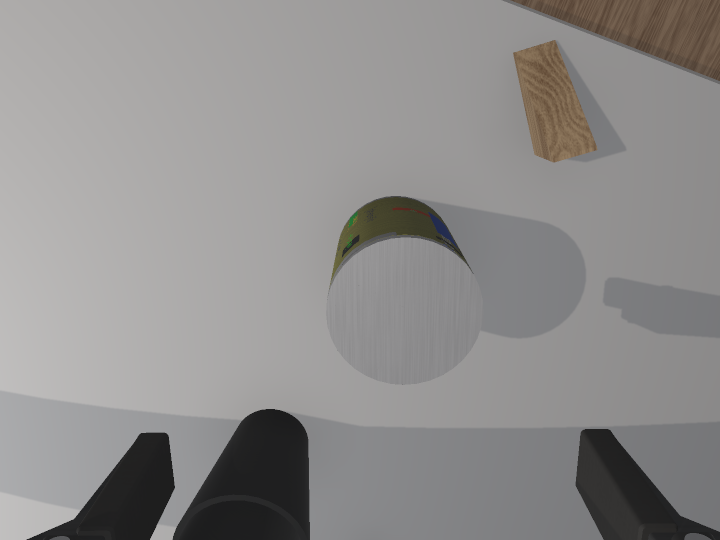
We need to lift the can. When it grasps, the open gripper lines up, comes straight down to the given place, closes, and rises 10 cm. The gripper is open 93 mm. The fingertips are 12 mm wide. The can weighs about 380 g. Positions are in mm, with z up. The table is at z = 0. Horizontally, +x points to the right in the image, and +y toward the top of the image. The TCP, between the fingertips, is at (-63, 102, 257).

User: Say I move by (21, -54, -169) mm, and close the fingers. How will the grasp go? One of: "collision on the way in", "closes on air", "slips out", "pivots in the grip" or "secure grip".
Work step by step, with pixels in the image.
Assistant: Open fingertips: (321, 360) and (500, 358)
Their height above the table: 88 mm
Way in: clear.
The fingers overlap it by 22 mm from their tips.
They meet a corner or a slope.
That's too steep for friction to hold.
Answer: slips out

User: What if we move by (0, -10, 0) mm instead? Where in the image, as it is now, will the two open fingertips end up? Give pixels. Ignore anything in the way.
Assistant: (176, 497) and (572, 494)
